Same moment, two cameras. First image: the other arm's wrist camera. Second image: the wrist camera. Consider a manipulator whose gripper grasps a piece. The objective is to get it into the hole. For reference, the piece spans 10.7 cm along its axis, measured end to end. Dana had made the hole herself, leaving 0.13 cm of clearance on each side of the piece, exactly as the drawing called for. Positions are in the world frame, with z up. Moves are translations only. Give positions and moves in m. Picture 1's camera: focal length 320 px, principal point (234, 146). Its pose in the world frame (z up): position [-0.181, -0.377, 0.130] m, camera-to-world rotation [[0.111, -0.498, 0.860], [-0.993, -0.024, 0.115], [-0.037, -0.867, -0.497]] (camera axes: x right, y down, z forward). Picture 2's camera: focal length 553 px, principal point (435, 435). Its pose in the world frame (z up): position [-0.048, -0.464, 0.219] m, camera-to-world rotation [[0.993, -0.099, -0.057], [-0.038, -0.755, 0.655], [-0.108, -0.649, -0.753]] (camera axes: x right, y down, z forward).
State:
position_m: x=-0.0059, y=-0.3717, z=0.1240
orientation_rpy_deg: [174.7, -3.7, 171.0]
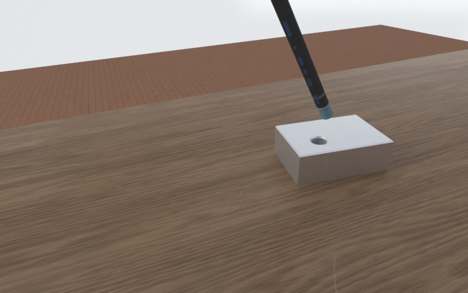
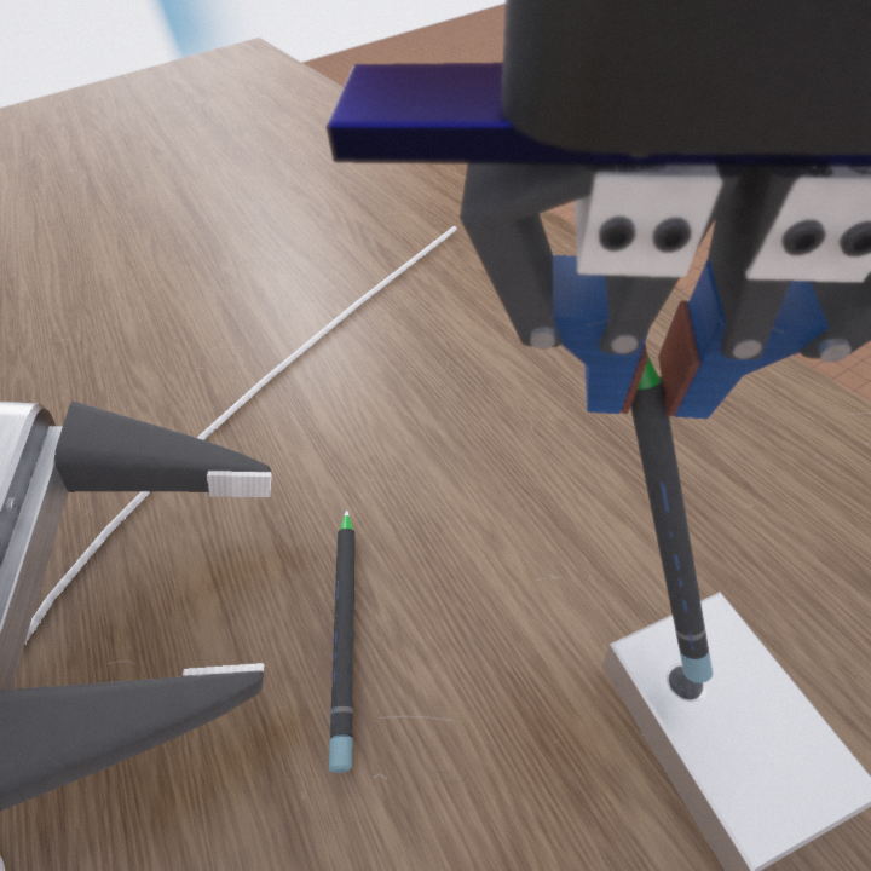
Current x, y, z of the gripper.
x=-0.0059, y=-0.3717, z=0.1240
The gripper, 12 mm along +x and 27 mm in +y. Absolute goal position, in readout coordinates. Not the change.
x=0.0061, y=-0.3447, z=0.1240
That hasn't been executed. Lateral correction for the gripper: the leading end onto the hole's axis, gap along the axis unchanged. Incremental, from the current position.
x=0.0020, y=0.0034, z=0.0000
